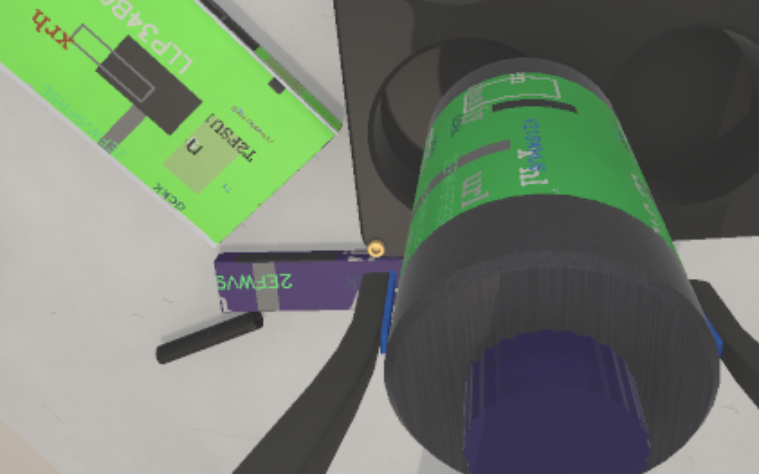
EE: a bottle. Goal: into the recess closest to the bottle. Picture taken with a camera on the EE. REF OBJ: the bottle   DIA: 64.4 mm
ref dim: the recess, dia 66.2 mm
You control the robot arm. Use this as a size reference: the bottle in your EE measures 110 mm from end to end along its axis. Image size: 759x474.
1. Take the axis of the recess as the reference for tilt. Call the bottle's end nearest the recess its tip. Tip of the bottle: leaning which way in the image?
Right

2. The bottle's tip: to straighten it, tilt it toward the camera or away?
Away, by 7°.

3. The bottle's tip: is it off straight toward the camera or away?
Toward, by 7°.

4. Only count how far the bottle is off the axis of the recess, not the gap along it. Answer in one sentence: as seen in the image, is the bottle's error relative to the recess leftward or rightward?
Its error is rightward.

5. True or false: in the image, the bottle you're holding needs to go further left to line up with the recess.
True

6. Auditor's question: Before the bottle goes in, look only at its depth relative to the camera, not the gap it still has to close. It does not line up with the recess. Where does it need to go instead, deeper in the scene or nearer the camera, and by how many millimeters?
Nearer the camera, 4.2 mm

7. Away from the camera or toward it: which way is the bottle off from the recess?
away

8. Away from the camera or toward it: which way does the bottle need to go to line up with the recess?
toward
